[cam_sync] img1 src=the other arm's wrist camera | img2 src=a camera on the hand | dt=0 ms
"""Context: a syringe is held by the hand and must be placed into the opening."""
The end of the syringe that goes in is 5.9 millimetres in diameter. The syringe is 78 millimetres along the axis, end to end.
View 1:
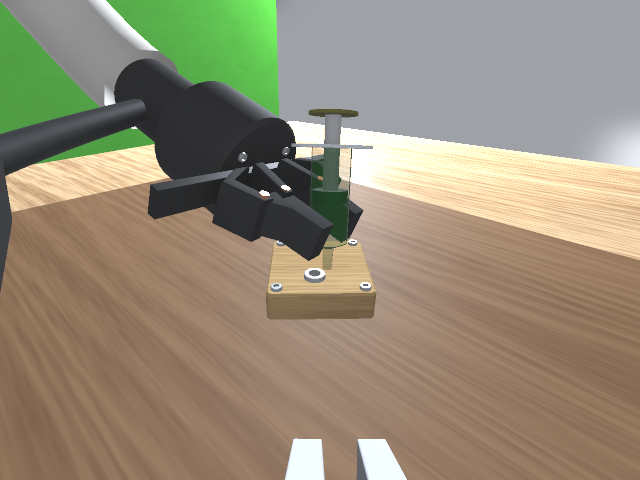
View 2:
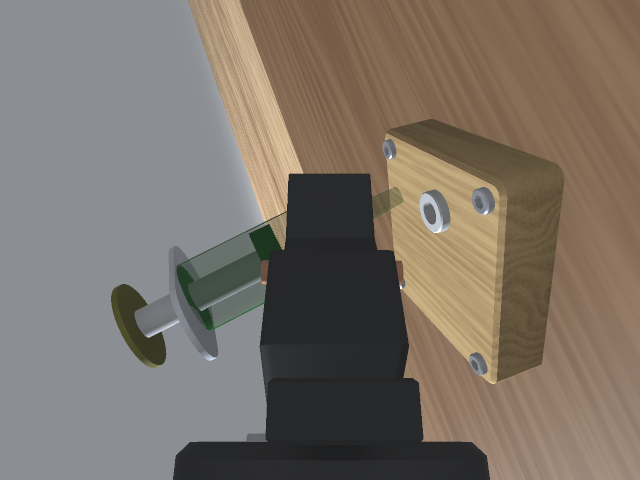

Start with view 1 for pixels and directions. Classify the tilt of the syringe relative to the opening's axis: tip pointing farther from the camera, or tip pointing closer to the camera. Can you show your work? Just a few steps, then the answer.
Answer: If it were straight, the syringe would be seen about 58° from end-on
It's seen about 71° from end-on
Its back end leans 71 - 58 = 13° farther from the camera, so its tip points closer to the camera
Answer: closer

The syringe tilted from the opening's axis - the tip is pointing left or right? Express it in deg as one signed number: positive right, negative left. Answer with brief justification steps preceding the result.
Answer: Tip at [327, 268]
50 mm back along its center line: [331, 172]
If it were straight, that would be at [330, 176]
The difference has a component of 0.7 px right
At about 2.09 px/mm, that's 0.7 / 2.09 = 0.3 mm
Its back end leans asin(0.3 / 50) = 0° that way
Answer: 0

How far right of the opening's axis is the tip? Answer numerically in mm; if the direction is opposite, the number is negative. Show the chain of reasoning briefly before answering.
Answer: Tip at [327, 268], opening at [314, 273]
Gap along the axis ≈ 5.8 mm
Pushed straight in, it lands at [326, 277]
Its miss has a component of 12.1 px right
Scale that way ≈ 1.85 px/mm
Offset = 12.1 / 1.85 = 6.5 mm
Answer: 6.5

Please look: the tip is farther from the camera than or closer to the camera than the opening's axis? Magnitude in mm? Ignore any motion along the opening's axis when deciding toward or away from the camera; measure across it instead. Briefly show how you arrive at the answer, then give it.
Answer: View 1: tip at [327, 268], opening at [314, 273]
View 2: tip at [398, 194], opening at [429, 212]
Let g be the gap along the axis, d the offset away from view 1's camera, and s the offset to the right in view 1
s ≈ 6.6 mm
In view 1 it looks 2.5 mm out along the axis: 0.84 g + 0.54 d - 0.01 s = 2.5
In view 2 it looks -7.3 mm across the axis (down is positive): 0.83 d - 0.56 s = -7.3
Solving: g = 5.8 mm, d = -4.3 mm
Answer: closer, 4.3 mm

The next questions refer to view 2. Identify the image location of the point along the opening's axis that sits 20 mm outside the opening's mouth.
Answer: [362, 233]

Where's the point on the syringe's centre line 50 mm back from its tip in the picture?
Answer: [235, 277]

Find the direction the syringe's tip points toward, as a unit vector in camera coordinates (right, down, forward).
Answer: [0.89, -0.45, 0.09]

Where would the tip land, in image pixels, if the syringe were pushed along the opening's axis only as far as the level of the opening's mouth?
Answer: [417, 189]

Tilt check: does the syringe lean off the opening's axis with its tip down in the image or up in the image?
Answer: up

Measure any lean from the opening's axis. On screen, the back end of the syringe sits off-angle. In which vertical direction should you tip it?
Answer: Up
